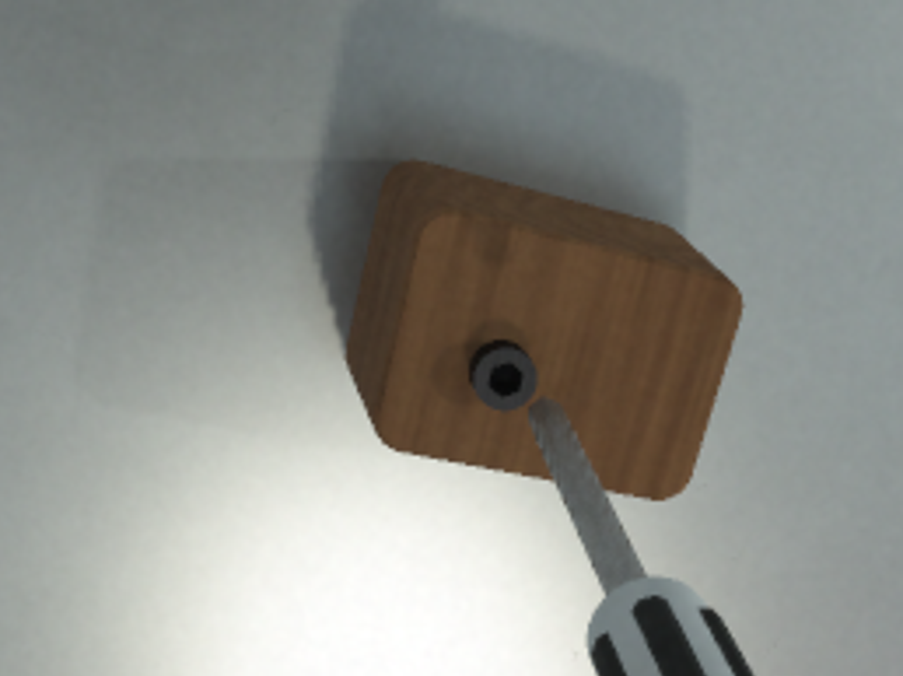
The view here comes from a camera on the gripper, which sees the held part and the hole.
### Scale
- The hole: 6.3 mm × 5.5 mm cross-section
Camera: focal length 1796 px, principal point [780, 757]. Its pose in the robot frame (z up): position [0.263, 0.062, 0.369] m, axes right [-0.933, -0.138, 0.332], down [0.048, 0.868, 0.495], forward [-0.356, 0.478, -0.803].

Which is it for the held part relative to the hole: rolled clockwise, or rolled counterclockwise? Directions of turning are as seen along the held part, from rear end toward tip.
Counterclockwise
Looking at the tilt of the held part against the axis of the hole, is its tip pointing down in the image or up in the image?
Down
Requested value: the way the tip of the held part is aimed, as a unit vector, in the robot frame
[-0.08, 0.02, -1.00]
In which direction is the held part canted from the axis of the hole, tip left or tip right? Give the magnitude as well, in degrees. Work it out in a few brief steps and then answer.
Tip at [544, 413]
50 mm back along its center line: [600, 532]
If it were straight, that would be at [627, 539]
The difference has a component of 26.4 px left
At about 7.25 px/mm, that's 26.4 / 7.25 = 3.6 mm
Its rear end leans asin(3.6 / 50) = 4° that way, so its tip points right
Final answer: 4° right
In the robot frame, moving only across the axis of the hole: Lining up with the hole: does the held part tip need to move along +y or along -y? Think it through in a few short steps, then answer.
Move right ≈ -2.1 mm, along [-0.99, -0.15, 0.00]
Move down in the image ≈ 0.9 mm, along [-0.15, 0.99, 0.00]
y: -2.1 × -0.15 + 0.9 × 0.99 = 1.2 mm
Final answer: +y
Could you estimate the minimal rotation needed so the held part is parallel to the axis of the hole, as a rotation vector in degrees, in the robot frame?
[-1, -4, 0]
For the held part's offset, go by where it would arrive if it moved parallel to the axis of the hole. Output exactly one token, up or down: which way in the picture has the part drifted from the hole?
up
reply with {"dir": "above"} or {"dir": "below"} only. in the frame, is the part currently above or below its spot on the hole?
{"dir": "above"}
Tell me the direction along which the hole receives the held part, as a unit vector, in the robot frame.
[0.00, 0.00, -1.00]
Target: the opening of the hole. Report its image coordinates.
[505, 379]
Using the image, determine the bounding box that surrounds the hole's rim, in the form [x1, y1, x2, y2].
[488, 362, 523, 397]
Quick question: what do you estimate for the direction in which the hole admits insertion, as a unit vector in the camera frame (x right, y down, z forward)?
[-0.33, -0.49, 0.80]
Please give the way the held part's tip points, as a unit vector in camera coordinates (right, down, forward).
[-0.26, -0.48, 0.84]
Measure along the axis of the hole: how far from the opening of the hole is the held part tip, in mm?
19.6 mm
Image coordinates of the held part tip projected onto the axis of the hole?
[531, 420]
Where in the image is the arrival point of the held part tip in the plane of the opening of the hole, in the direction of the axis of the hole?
[517, 373]
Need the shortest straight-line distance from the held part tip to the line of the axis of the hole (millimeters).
2.3
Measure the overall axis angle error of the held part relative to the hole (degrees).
5
